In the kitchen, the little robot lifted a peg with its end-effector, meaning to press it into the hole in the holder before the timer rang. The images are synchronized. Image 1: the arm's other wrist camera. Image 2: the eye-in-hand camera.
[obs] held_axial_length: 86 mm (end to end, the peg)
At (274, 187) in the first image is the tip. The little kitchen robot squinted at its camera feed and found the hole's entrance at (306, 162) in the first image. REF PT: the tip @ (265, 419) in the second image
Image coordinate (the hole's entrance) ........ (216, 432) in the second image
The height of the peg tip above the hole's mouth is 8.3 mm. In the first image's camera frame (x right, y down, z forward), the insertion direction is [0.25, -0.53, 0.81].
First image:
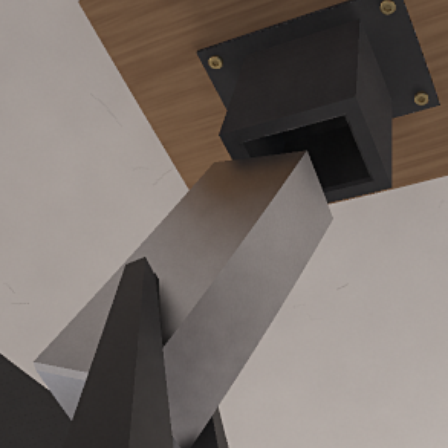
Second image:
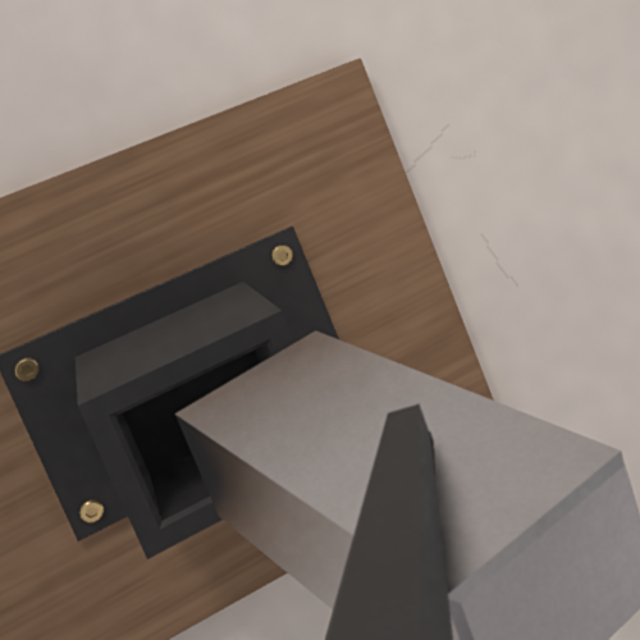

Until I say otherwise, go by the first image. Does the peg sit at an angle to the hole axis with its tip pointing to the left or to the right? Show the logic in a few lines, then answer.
Tip at (274, 187)
50 mm back along its center line: (189, 303)
If it were straight, that would be at (243, 322)
The difference has a component of 57.3 px to the left
At about 4.19 px/mm, that's 57.3 / 4.19 = 13.7 mm
Its tail end leans asin(13.7 / 50) = 16° that way, so its tip points to the right
Final answer: Right
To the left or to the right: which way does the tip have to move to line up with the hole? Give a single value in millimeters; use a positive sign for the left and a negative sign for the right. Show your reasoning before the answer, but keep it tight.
Tip at (274, 187), hole at (306, 162)
Gap along the axis ≈ 8.3 mm
Pushed straight in, it lands at (278, 170)
Its miss has a component of 26.3 px to the left
Scale that way ≈ 3.36 px/mm
Offset = 26.3 / 3.36 = 7.8 mm
Final answer: -7.8
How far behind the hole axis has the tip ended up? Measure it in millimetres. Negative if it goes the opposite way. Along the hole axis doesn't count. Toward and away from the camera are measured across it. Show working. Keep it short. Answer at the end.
The first image: tip at (274, 187), hole at (306, 162)
The second image: tip at (265, 419), hole at (216, 432)
Let g be the gap along the axis, d the offset away from the first image's camera, and s the offset to the right in the first image
s ≈ -7.8 mm
In the first image it looks 8.8 mm out along the axis: 0.62 g + 0.78 d + 0.02 s = 8.8
In the second image it looks 2.8 mm out along the axis: 0.29 g - 0.78 d - 0.55 s = 2.8
Solving: g = 8.2 mm, d = 5.0 mm
Final answer: 5.0
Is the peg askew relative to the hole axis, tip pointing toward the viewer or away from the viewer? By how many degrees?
0 deg
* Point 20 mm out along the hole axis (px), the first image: (298, 207)
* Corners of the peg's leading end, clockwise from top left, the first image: (220, 163), (306, 152), (329, 213), (245, 218)
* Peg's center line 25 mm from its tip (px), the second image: (329, 456)
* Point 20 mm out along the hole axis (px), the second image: (231, 460)
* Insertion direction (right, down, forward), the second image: [-0.35, 0.00, 0.93]
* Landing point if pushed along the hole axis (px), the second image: (258, 409)
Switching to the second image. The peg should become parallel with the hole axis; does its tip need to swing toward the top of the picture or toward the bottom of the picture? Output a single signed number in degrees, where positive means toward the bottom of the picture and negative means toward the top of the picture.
3
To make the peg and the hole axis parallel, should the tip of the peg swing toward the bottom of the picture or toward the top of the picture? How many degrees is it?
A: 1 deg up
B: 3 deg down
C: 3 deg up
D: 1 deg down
B
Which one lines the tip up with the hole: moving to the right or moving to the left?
Left
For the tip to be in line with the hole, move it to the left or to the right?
Left
